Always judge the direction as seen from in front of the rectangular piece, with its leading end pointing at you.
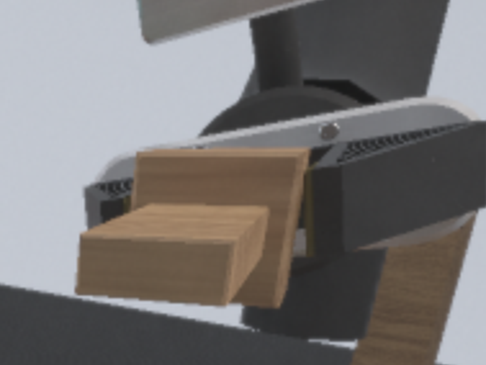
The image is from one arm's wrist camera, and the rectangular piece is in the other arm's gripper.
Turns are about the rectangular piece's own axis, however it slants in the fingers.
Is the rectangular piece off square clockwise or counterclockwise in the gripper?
clockwise
